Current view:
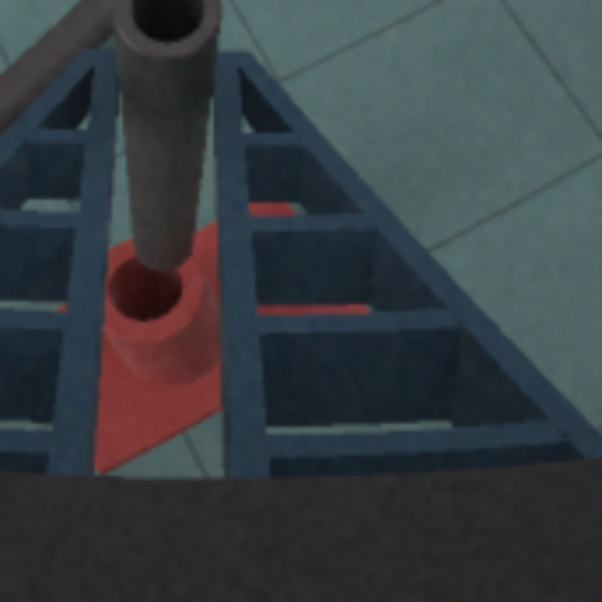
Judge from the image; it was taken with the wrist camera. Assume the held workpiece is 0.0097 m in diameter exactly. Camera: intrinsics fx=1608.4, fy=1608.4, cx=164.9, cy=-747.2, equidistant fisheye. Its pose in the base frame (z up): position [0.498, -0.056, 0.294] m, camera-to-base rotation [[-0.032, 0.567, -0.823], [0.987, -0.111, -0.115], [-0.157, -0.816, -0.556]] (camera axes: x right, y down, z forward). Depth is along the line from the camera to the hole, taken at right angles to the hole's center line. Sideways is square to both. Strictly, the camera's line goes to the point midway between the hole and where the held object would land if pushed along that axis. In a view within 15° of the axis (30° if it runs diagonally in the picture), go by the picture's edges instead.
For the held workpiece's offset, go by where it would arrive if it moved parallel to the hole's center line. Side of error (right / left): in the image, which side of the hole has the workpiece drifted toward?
Right

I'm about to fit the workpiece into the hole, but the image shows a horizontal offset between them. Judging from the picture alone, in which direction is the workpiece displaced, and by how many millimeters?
Right, 5.9 mm.

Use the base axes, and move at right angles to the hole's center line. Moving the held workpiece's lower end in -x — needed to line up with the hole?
No

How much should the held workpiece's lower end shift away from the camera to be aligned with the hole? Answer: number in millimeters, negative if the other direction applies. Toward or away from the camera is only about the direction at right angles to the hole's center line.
-2.9

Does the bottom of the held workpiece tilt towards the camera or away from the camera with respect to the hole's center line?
Away

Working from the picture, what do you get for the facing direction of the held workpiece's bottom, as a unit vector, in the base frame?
[-0.19, -0.16, -0.97]

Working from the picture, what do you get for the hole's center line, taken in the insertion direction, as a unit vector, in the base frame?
[0.00, 0.00, -1.00]

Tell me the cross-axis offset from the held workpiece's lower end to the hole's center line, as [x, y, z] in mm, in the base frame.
[5.2, -4.0, 0.0]

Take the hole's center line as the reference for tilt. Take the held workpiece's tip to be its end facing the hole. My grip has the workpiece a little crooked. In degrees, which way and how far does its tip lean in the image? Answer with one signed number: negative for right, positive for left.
4°

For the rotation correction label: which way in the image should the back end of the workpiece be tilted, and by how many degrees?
Left, 4°
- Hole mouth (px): (145, 287)
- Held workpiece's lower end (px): (163, 243)
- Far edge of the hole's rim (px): (130, 258)
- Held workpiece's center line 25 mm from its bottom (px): (163, 216)
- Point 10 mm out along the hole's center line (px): (134, 268)
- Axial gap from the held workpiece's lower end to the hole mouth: 8.0 mm
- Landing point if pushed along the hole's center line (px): (170, 258)
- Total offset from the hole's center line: 6.6 mm
